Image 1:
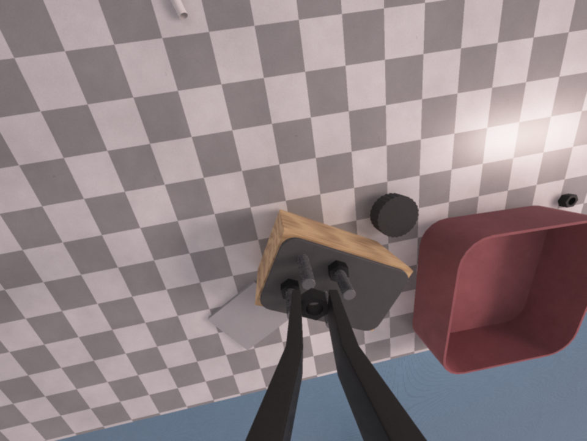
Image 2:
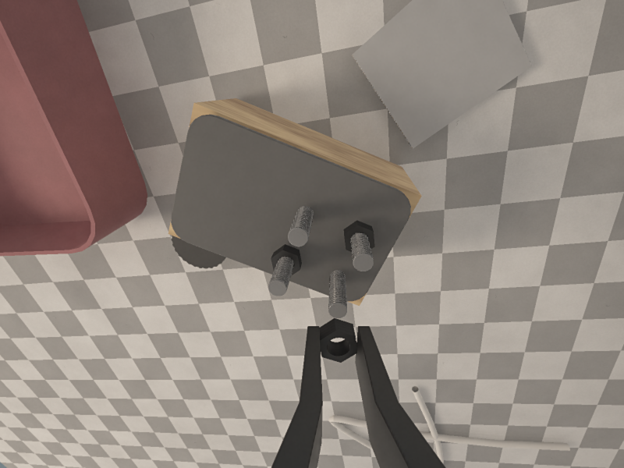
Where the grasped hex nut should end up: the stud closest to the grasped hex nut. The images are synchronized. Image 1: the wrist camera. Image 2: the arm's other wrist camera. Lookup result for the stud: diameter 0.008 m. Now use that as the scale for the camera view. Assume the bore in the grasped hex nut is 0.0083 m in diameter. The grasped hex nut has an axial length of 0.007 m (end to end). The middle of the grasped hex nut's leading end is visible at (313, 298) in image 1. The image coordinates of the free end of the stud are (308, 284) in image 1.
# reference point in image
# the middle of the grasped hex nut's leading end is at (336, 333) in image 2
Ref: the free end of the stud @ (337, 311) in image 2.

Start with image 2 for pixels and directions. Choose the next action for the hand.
Swing the grasped hex nut's back end 5° left, pivoting on its leading end. Move the grasped hex nut 0.7 mm toward the camera. Then slide it straight on.
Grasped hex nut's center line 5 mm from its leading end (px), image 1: (314, 306)
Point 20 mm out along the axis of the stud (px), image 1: (315, 312)
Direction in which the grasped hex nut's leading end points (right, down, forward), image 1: [0.00, -0.38, 0.93]
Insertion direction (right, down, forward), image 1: [-0.09, -0.38, 0.92]
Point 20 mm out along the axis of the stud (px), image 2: (337, 348)
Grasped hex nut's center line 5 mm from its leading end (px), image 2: (337, 343)
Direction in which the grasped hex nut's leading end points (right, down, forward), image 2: [0.00, -0.38, 0.93]
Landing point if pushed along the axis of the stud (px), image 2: (336, 312)
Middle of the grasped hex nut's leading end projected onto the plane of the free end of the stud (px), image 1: (309, 283)
